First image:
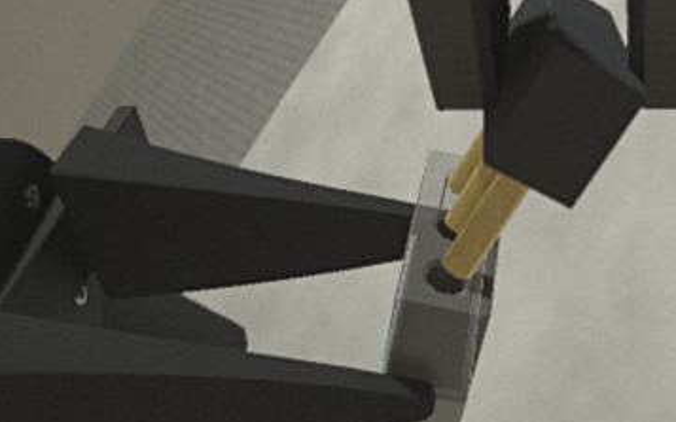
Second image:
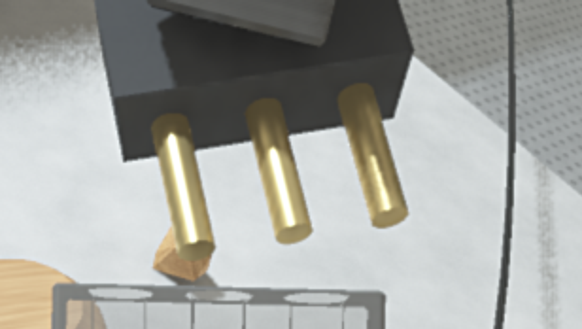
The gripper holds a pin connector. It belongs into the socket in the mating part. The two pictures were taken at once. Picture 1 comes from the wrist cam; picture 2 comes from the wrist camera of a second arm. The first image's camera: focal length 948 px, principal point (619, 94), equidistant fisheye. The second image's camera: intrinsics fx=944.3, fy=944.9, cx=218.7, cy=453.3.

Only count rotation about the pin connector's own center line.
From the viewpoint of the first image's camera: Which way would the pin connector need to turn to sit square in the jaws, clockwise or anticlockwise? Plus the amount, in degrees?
9 deg clockwise

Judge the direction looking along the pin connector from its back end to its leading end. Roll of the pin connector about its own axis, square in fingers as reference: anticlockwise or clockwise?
anticlockwise

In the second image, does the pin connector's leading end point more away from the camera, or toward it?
toward

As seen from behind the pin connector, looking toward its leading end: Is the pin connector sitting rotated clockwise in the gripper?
no
